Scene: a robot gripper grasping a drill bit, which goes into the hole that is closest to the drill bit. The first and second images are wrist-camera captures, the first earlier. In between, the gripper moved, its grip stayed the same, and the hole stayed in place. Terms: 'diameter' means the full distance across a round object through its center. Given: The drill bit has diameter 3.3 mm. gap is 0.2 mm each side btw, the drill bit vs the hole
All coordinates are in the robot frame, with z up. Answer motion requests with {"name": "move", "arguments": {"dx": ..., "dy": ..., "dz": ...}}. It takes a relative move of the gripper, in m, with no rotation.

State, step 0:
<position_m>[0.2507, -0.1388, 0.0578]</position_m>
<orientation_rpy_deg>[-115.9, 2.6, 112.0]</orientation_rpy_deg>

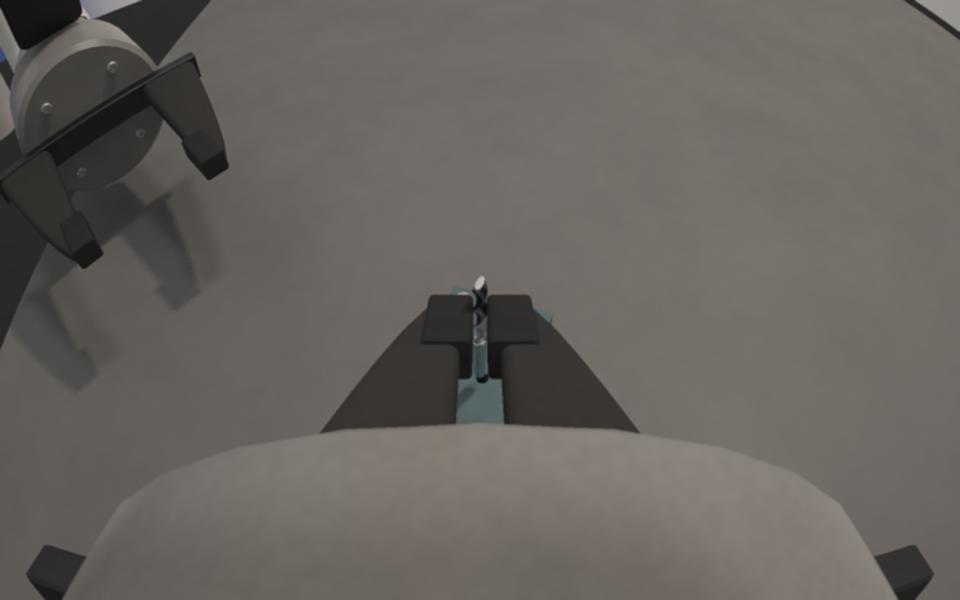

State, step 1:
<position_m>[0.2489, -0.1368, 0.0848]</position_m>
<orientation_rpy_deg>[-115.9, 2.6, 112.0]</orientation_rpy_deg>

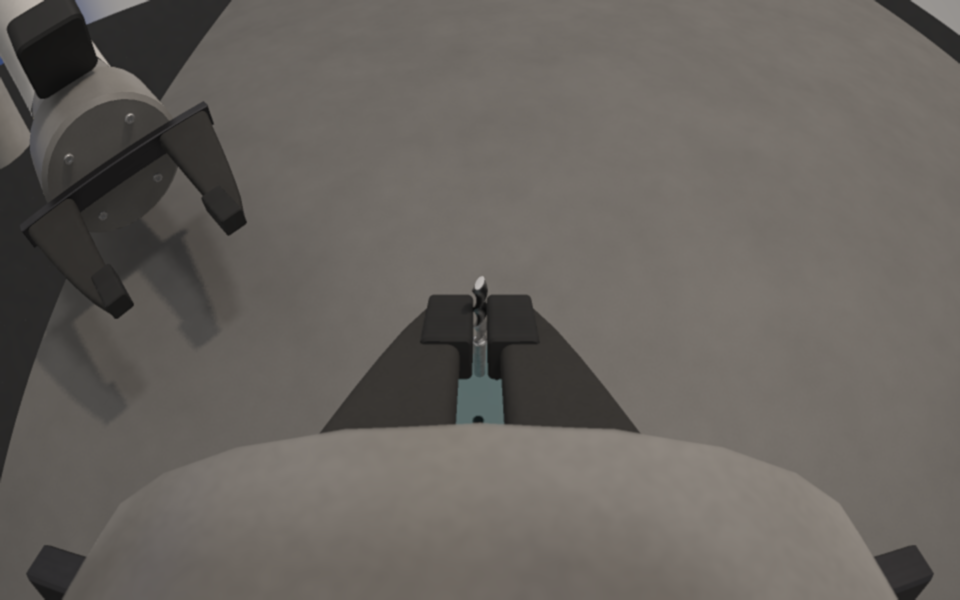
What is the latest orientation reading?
[-115.9, 2.6, 112.0]
